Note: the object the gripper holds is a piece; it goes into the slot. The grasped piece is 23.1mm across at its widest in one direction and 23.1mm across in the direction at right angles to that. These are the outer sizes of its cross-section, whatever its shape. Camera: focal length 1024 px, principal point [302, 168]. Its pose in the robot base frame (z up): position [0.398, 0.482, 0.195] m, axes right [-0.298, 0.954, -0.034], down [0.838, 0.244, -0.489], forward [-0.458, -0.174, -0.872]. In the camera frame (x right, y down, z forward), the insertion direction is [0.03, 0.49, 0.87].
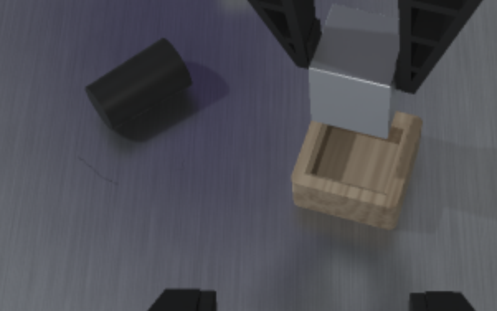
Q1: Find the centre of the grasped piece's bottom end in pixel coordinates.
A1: [359, 98]
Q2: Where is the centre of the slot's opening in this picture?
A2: [357, 148]
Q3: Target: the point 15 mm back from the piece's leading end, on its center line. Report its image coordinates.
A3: [360, 69]
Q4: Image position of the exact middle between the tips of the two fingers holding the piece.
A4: [358, 67]
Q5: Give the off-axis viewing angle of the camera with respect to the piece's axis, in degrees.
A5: 33
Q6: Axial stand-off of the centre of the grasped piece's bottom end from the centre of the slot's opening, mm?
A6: 29.7 mm
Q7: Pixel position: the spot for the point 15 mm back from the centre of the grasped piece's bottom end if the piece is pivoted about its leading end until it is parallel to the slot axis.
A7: [360, 69]
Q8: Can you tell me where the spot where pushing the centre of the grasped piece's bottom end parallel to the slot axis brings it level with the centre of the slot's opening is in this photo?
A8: [358, 148]
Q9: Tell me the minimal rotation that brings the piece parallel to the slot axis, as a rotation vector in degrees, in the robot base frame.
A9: [0, 0, 0]
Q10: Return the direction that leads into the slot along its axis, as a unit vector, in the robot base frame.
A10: [0.00, 0.00, -1.00]
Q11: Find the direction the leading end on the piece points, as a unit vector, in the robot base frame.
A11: [0.00, 0.00, -1.00]
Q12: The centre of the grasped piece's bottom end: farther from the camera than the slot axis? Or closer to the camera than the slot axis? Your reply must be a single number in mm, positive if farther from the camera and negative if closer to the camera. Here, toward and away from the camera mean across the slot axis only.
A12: -0.1
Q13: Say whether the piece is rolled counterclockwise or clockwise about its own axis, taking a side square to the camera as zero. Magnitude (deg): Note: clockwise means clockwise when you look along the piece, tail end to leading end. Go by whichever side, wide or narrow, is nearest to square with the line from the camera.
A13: 15° clockwise
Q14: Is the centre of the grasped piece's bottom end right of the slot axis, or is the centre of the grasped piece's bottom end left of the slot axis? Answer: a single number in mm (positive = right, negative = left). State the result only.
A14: +0.1
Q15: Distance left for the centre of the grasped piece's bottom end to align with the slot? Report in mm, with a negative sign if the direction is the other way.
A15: +0.1
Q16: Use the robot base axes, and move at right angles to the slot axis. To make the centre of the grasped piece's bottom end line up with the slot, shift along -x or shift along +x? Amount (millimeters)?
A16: 0.1 mm -x
